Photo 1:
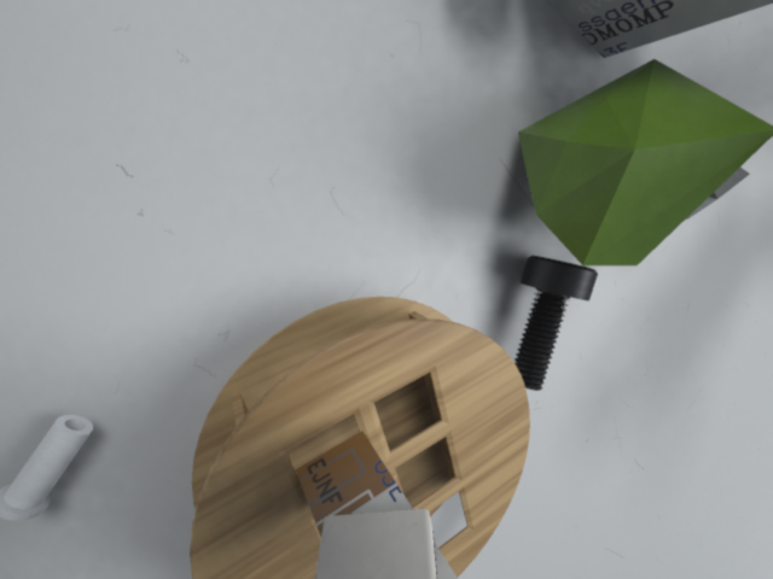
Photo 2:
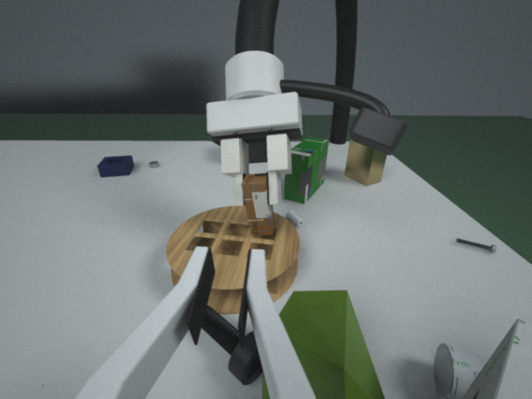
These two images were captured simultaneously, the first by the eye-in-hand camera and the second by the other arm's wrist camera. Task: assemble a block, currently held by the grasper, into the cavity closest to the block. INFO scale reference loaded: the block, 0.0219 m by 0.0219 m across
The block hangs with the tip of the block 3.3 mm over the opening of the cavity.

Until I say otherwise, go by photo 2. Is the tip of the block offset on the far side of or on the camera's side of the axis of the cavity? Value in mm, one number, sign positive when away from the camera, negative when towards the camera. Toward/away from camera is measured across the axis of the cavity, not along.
0
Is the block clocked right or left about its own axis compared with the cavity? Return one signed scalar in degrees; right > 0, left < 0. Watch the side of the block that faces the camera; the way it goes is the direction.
0
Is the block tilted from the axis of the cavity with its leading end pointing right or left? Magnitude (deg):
right, 8°
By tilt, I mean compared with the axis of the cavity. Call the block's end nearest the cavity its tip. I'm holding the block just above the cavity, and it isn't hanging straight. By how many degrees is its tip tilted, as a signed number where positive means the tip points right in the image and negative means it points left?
8°
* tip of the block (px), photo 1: (338, 470)
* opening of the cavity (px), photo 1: (332, 460)
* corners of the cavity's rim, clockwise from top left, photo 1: (286, 452), (354, 415), (372, 466), (310, 504)
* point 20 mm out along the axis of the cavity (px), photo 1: (356, 507)
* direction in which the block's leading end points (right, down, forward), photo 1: [-0.48, -0.35, 0.80]
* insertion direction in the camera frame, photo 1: [-0.44, -0.23, 0.87]
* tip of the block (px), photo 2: (263, 229)
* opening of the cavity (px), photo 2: (265, 231)
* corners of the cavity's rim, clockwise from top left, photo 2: (257, 224), (277, 226), (274, 239), (252, 237)
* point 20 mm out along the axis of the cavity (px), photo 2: (265, 215)
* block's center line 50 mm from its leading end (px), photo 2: (256, 186)
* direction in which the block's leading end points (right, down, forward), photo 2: [0.14, 0.87, 0.46]
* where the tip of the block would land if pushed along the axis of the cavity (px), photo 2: (263, 231)
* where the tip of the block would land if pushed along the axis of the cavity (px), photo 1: (335, 464)
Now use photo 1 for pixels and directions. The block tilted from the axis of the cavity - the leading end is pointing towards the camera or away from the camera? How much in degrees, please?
towards, 8°
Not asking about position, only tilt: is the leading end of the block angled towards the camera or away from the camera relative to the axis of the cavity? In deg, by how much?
towards, 8°
